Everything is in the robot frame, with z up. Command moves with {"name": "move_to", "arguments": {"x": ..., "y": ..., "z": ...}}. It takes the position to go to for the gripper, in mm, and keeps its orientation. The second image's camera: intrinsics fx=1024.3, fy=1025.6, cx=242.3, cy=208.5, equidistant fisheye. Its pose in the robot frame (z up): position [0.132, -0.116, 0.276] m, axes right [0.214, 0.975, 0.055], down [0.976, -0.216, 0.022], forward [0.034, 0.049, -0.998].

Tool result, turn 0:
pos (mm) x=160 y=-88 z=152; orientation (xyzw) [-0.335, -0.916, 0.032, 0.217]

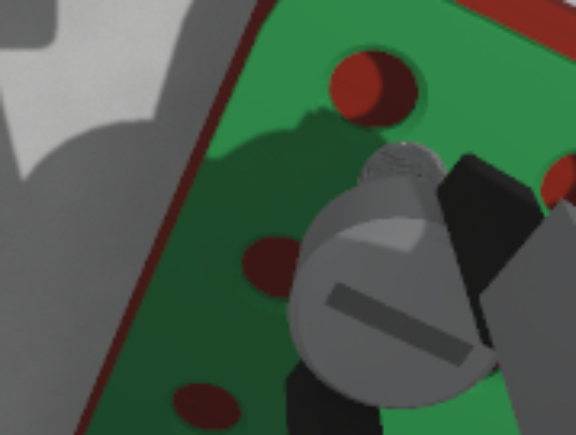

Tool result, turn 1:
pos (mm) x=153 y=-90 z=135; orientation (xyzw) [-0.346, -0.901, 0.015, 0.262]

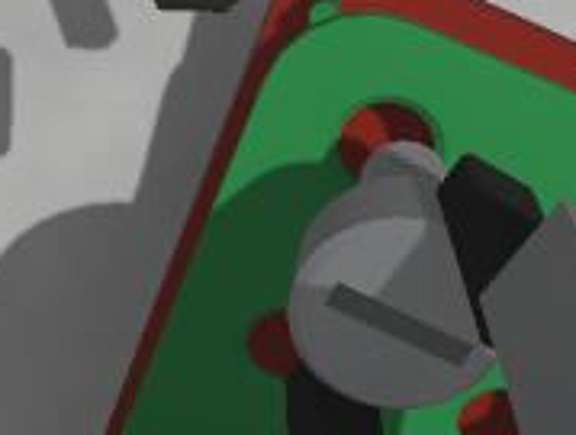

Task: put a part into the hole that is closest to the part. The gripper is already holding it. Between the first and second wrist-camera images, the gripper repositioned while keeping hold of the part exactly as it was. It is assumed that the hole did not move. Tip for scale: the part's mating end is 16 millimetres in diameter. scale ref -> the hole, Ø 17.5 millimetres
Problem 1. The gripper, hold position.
{"name": "move_to", "arguments": {"x": 153, "y": -90, "z": 135}}
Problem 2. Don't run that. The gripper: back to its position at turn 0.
{"name": "move_to", "arguments": {"x": 160, "y": -88, "z": 152}}
